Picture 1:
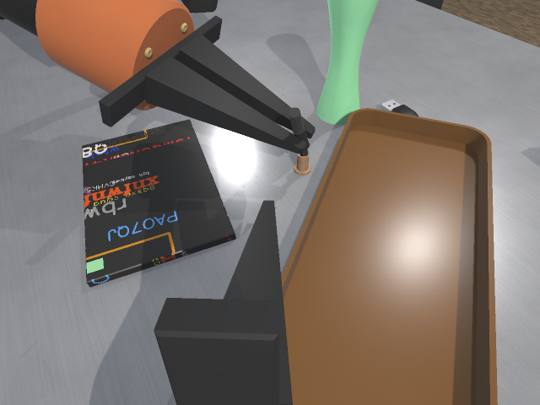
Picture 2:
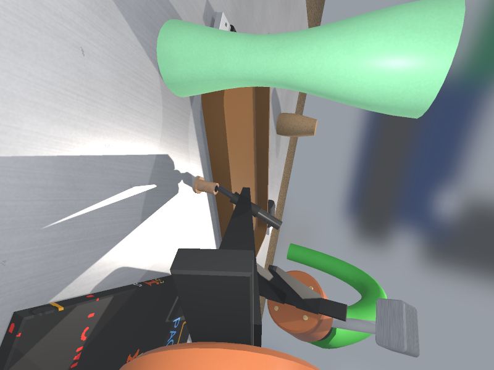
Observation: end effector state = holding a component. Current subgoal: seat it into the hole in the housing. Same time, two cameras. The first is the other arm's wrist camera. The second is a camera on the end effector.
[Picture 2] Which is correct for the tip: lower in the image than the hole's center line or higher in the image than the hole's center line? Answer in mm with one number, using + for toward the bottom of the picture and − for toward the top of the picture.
-1

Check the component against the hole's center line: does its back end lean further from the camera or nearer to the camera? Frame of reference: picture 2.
Further

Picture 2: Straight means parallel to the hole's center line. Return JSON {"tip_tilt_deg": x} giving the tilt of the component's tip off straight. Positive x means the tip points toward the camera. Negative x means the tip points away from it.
{"tip_tilt_deg": 13.9}

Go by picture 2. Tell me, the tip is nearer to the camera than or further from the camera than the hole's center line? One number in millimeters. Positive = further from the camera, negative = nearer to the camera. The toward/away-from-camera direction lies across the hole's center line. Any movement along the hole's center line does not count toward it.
1

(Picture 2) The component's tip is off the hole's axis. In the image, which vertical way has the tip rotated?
Up

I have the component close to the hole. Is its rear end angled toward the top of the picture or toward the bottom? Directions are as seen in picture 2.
Bottom
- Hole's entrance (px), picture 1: [303, 153]
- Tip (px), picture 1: [305, 153]
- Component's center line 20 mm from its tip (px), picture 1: [301, 138]
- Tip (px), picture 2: [218, 187]
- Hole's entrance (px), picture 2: [216, 188]
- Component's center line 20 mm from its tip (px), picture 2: [244, 203]
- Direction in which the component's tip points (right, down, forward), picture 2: [-0.85, -0.52, 0.10]
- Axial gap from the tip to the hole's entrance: 1 mm
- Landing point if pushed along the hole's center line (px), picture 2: [217, 187]
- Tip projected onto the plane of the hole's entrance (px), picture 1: [305, 154]
